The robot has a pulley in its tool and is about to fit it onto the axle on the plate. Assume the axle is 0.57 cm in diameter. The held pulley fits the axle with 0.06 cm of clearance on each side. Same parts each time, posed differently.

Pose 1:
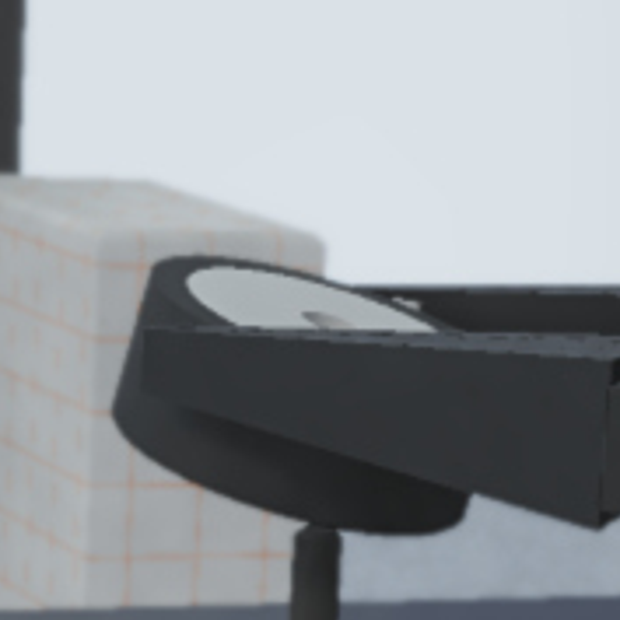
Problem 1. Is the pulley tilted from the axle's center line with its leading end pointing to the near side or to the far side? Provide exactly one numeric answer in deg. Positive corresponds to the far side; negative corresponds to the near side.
7
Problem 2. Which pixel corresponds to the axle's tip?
(318, 528)

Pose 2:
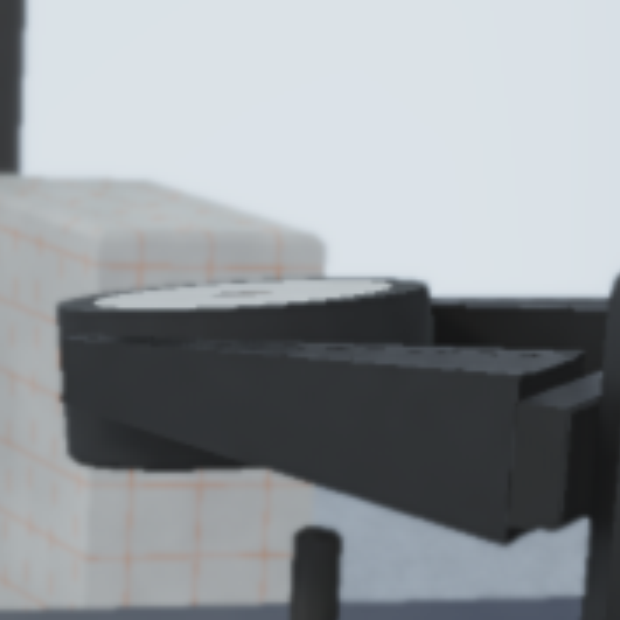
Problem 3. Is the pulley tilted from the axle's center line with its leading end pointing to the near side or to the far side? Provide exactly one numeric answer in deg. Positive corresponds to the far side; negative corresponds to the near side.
-3
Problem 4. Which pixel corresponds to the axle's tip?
(318, 528)

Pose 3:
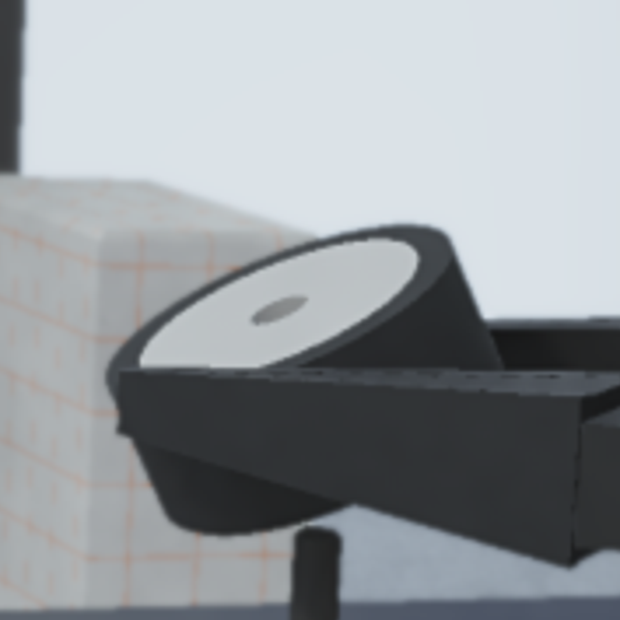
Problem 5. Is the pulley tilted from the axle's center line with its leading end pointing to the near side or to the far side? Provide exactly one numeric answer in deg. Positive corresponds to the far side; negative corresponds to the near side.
13
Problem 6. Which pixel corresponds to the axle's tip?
(318, 528)

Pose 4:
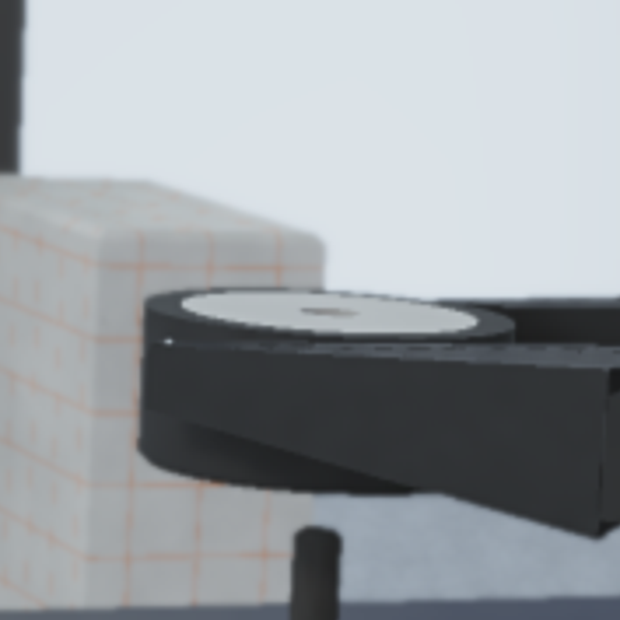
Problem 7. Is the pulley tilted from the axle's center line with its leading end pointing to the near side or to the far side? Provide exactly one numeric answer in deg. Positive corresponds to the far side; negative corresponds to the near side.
0
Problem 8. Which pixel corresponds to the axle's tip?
(318, 528)

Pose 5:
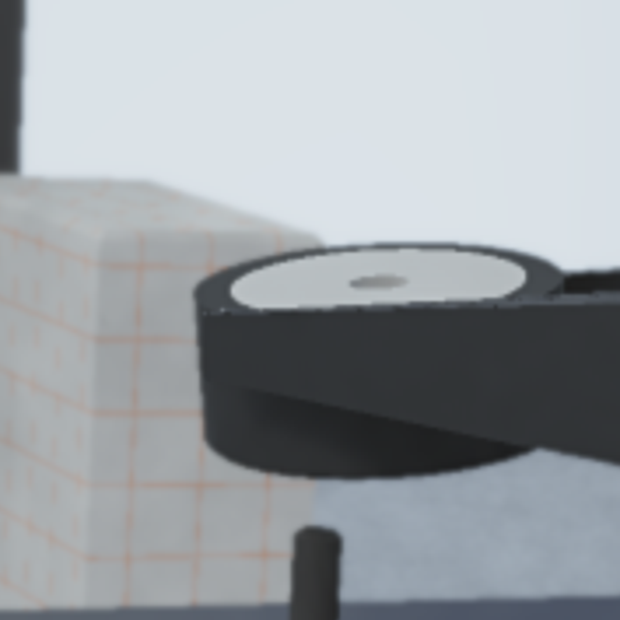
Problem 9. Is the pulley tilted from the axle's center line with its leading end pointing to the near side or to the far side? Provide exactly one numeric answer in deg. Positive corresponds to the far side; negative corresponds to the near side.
6
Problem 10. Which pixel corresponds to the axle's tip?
(318, 528)

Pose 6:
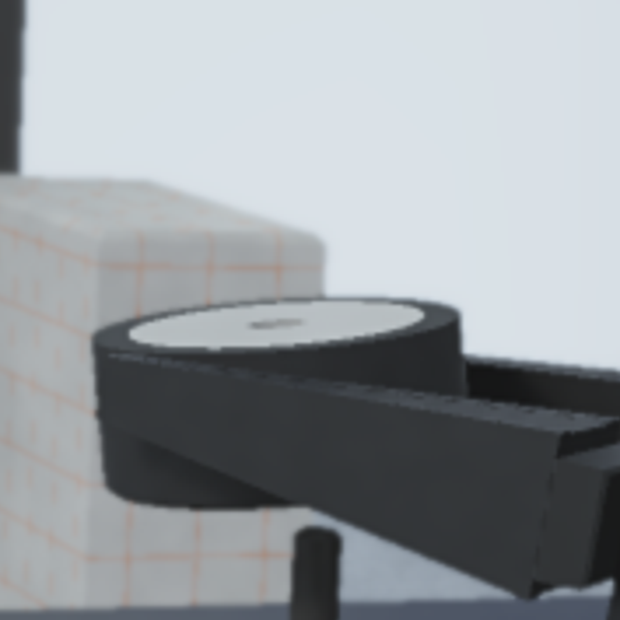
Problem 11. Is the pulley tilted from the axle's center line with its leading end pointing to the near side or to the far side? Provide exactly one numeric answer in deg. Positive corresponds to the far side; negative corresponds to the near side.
1
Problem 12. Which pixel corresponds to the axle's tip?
(318, 528)

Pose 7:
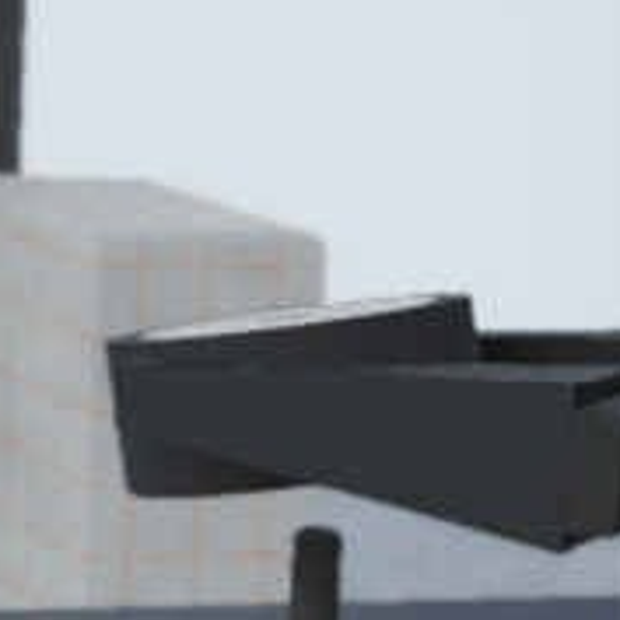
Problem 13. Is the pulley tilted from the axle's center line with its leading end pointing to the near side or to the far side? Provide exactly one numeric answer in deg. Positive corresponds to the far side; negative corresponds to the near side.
-4
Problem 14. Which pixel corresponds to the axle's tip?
(318, 528)

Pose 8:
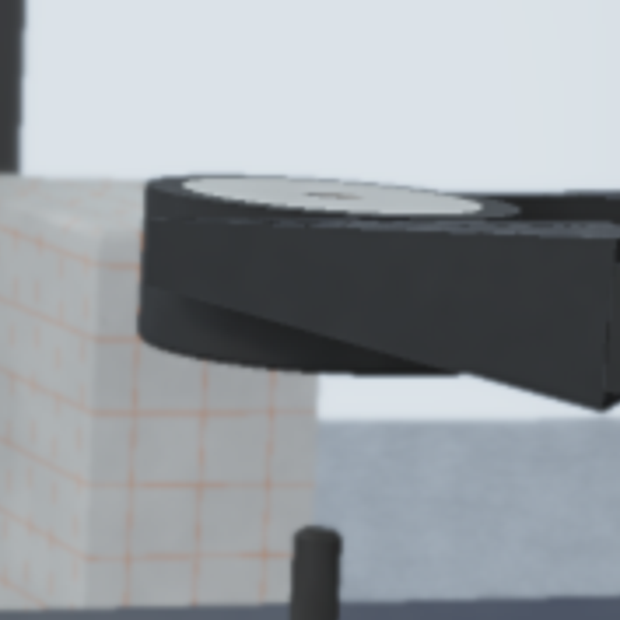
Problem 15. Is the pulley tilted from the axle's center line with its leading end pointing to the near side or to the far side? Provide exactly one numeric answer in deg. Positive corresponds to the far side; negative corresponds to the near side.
0
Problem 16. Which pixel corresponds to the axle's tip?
(318, 528)
